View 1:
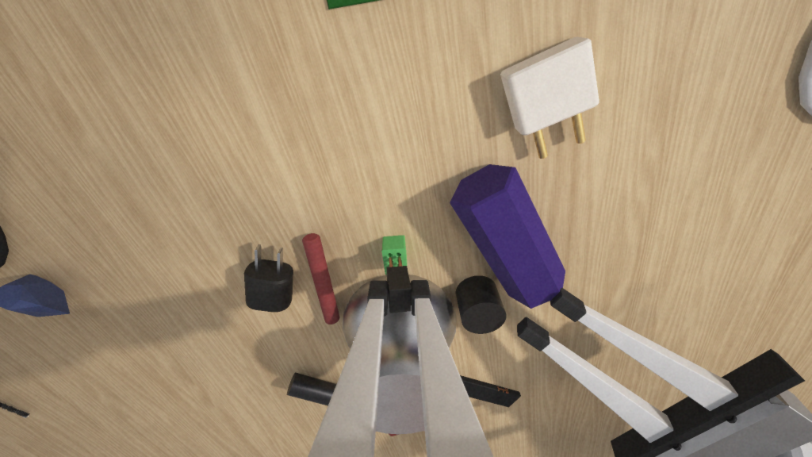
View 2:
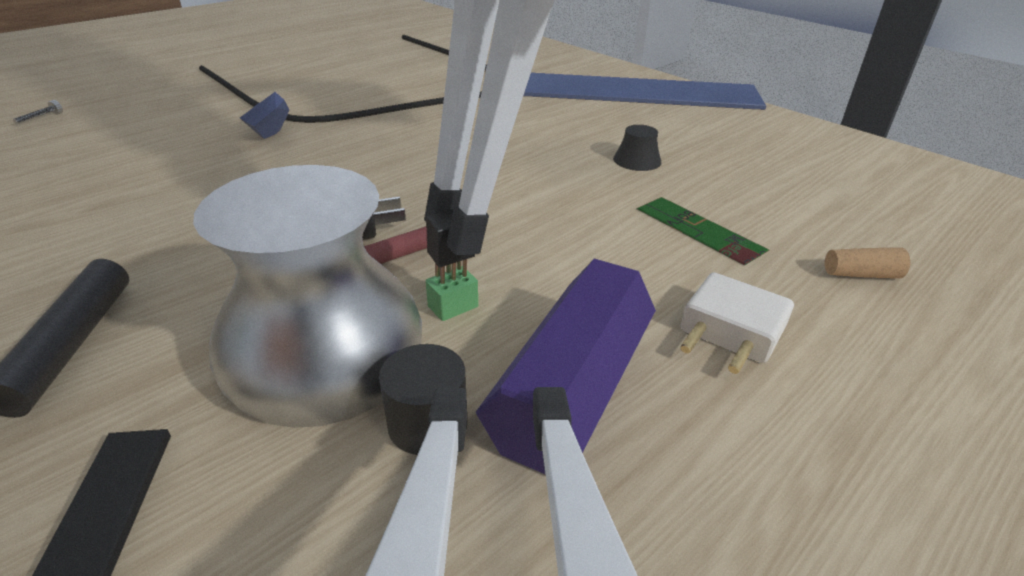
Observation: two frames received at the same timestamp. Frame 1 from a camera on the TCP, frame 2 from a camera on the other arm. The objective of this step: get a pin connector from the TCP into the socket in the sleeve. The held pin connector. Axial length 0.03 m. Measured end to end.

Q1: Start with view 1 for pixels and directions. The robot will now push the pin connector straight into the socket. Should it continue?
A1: No. Swing the pin connector's tail end 6 degrees to the left, pivoting on its tip. Twist it 5 degrees anticlockwise, as seen from its tail end. Then push it straight in.
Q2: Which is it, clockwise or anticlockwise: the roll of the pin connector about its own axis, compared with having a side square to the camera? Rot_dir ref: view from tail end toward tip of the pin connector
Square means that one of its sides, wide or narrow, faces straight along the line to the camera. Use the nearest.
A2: Clockwise
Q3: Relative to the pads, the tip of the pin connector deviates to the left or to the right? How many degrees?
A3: Left, 6 degrees
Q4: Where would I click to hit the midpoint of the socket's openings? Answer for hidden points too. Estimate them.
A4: (394,262)
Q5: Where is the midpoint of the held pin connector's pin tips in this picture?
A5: (394,264)
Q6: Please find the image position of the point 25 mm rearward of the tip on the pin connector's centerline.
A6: (399,295)
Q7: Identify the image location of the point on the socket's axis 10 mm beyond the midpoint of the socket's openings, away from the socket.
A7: (394,273)
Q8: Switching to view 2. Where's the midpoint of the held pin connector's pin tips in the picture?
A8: (451,275)
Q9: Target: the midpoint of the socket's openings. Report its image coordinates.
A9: (451,280)
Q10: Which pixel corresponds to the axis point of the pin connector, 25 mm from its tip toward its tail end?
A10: (450,227)
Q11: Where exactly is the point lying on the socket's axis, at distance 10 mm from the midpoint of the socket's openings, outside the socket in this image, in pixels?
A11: (450,260)
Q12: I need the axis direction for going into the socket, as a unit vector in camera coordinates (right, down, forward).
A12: [-0.02, 0.80, 0.60]
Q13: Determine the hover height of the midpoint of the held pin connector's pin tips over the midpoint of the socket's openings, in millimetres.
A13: 2.5 mm
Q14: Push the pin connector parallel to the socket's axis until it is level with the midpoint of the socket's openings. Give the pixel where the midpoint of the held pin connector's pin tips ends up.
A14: (451,280)
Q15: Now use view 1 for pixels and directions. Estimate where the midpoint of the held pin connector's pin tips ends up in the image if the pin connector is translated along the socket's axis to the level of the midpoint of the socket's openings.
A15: (394,262)
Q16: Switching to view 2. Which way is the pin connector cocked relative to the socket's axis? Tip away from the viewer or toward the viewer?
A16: Away
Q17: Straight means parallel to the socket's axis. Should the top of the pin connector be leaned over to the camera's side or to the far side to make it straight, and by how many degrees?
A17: To the far side, 5 degrees.
